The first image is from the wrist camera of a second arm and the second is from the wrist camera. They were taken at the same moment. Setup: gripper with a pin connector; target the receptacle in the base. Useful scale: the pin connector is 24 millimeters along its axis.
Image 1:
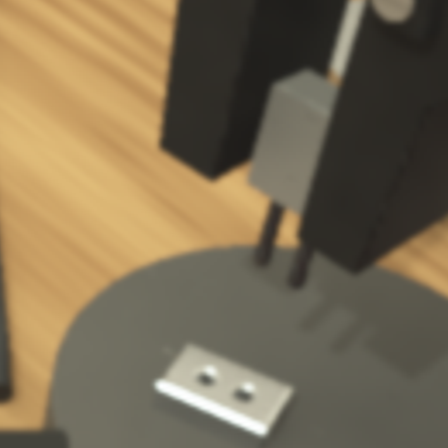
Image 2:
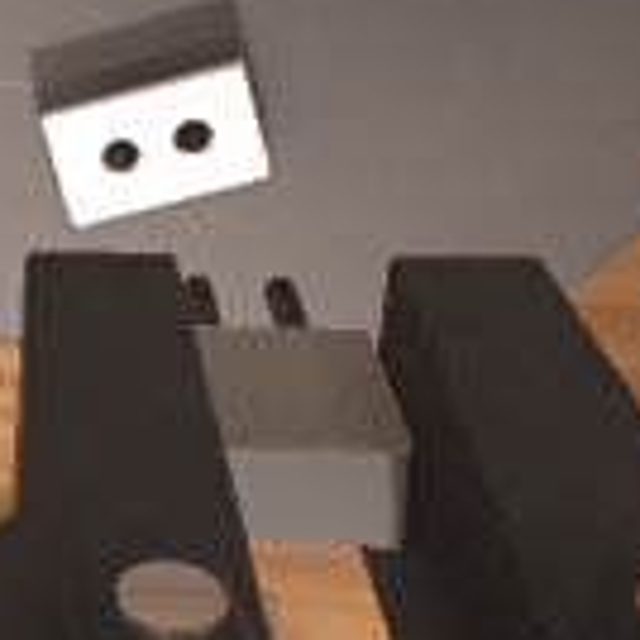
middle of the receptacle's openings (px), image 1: [225, 385]
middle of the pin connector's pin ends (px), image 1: [277, 273]
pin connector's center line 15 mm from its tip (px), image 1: [310, 165]
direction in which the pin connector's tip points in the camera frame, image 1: [-0.11, 0.79, 0.60]
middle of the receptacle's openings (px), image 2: [157, 147]
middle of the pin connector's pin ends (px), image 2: [238, 289]
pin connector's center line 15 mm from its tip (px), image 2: [274, 412]
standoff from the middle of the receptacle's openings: 19.6 mm
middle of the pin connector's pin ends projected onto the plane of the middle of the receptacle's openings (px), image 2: [193, 138]
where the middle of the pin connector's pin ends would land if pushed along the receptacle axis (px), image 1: [243, 393]
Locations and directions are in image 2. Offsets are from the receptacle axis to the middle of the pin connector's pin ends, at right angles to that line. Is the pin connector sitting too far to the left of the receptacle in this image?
No
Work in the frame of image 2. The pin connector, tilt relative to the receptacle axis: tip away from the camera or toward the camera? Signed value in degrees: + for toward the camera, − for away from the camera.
-5
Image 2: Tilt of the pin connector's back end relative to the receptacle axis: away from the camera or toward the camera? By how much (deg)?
toward, 5°
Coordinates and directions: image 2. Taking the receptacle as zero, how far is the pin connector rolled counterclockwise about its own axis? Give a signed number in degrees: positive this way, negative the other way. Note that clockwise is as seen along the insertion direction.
-17
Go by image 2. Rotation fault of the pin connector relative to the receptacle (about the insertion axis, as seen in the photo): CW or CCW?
CW
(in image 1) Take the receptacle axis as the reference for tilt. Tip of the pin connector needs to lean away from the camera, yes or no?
Yes
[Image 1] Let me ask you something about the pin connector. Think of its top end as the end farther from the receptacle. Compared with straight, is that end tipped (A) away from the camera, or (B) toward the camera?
A
